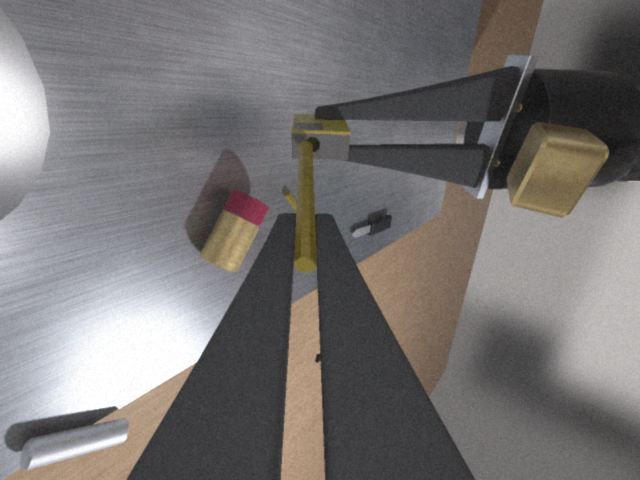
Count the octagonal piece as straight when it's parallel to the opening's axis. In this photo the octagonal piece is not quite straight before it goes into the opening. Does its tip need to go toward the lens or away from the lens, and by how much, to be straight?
Away from the lens, 7.8°

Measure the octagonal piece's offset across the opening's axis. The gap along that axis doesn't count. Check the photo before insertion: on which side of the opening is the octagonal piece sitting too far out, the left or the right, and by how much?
The left, 3.5 mm

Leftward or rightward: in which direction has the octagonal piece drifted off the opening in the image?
Leftward
